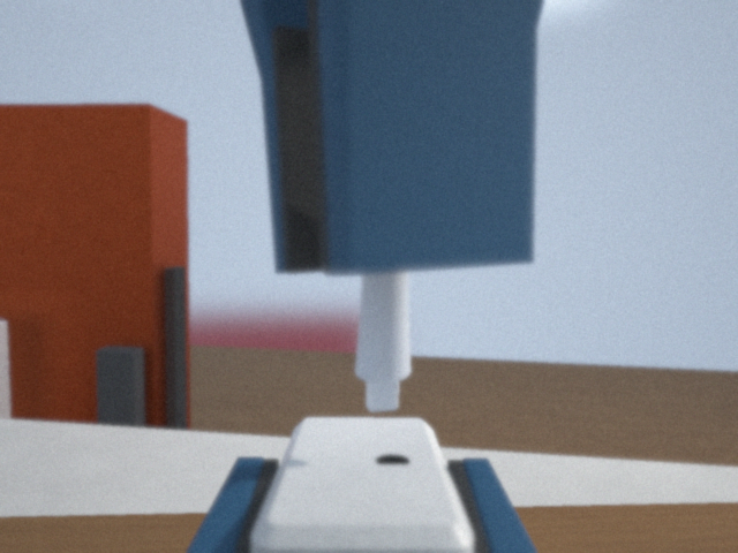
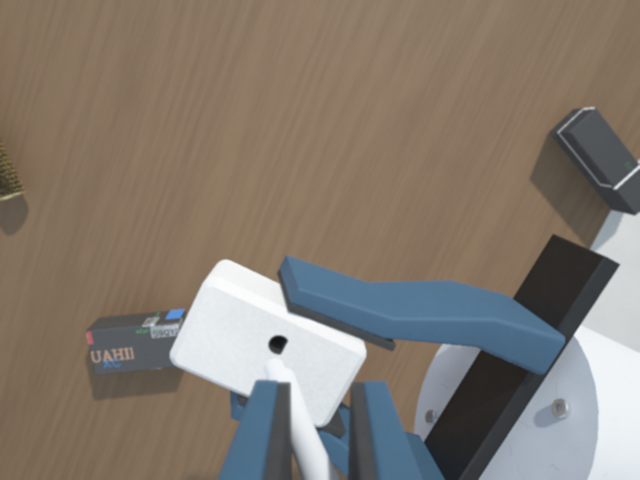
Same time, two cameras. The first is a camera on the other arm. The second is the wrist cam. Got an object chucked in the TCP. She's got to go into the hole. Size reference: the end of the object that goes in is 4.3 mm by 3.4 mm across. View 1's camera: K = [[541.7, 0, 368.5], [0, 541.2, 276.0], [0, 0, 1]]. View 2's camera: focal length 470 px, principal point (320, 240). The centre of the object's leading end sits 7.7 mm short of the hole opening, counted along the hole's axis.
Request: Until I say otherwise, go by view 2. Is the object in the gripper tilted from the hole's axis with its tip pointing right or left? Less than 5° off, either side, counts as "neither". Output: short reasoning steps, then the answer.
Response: Tip at (273, 366)
20 mm back along its center line: (301, 435)
If it were straight, that would be at (264, 423)
The difference has a component of 39.4 px right
At about 5.84 px/mm, that's 39.4 / 5.84 = 6.7 mm
Its back end leans asin(6.7 / 20) = 20° that way, so its tip points left
=> left
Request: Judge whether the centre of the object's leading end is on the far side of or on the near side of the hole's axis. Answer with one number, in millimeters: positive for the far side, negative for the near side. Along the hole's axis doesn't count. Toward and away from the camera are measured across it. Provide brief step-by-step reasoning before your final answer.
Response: View 2: tip at (273, 366), hole at (278, 344)
View 1: tip at (382, 405), hole at (392, 460)
Let g be the gap along the axis, d the offset away from view 2's camera, and s the offset to the right in view 2
s ≈ -0.4 mm
In view 2 it looks 4.6 mm out along the axis: 0.43 g + 0.9 d = 4.6
In view 1 it looks 7.2 mm out along the axis: 0.93 g - 0.13 d - 0.34 s = 7.2
Solving: g = 7.8 mm, d = 1.4 mm
=> +1.4
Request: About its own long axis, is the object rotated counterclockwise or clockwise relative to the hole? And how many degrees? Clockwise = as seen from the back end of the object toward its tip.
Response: counterclockwise, 9°
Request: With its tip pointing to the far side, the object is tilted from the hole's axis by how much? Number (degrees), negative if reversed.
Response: -7
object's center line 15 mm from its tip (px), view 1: (384, 308)
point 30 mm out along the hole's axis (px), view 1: (394, 244)
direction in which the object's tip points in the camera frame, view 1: [-0.01, 0.92, 0.39]
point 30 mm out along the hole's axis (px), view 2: (266, 424)
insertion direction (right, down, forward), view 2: [-0.02, -0.22, 0.98]
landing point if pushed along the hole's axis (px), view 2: (275, 350)
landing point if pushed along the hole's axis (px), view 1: (381, 460)
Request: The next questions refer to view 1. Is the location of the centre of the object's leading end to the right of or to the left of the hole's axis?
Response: left
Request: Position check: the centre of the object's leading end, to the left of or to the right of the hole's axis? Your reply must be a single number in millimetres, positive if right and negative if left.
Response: -1.5
